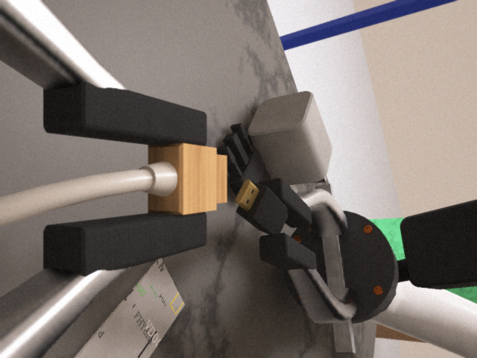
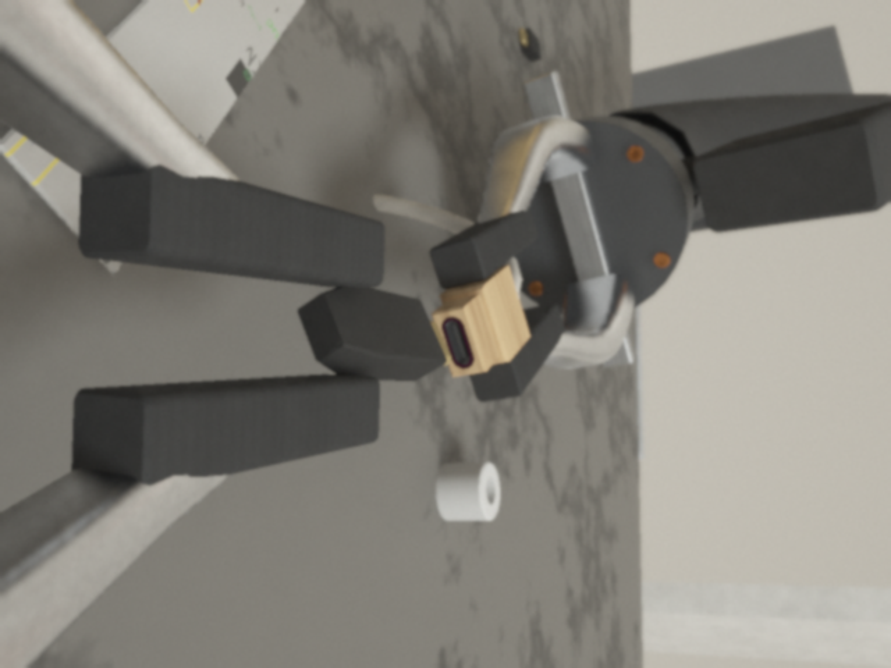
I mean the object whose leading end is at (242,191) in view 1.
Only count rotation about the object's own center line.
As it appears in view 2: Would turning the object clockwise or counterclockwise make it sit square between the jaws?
Clockwise
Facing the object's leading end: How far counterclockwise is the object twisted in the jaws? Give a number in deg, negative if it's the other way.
-30
